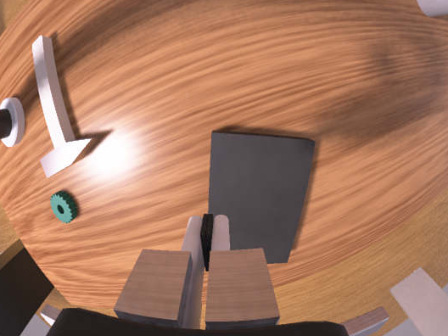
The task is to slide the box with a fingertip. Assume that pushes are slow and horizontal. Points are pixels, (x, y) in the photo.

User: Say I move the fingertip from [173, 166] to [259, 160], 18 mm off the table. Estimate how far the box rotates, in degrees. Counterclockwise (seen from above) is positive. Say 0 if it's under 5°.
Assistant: -28
